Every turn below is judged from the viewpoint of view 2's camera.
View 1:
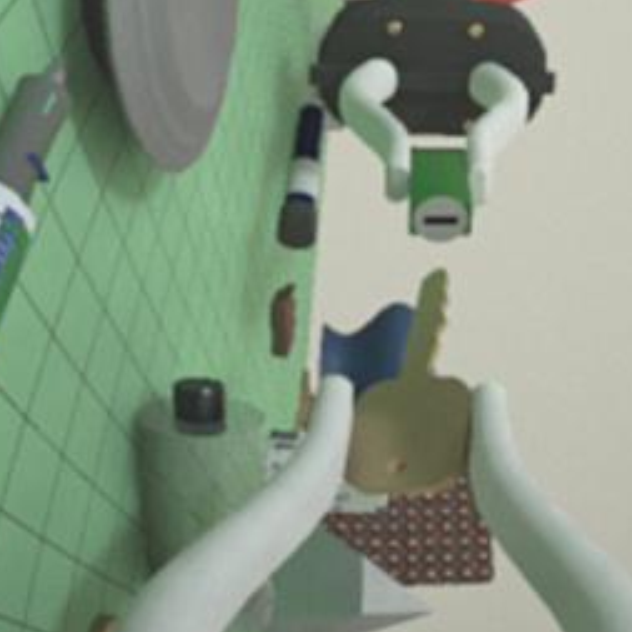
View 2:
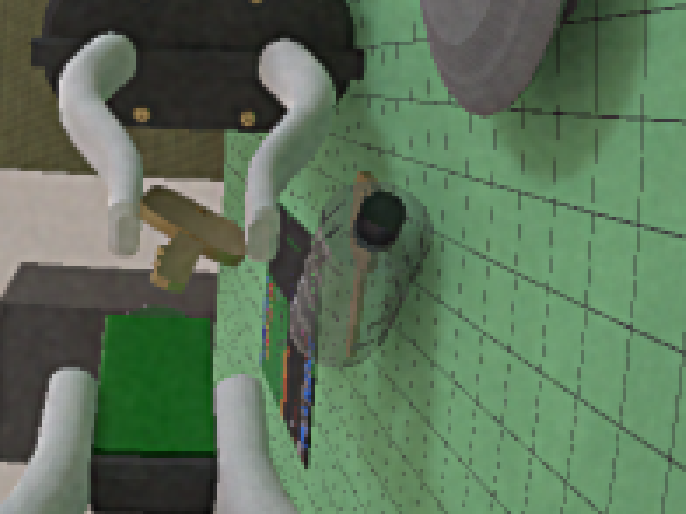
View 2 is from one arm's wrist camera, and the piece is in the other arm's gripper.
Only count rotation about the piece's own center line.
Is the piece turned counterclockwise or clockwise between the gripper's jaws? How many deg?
26° clockwise
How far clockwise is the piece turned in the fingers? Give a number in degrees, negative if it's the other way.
26
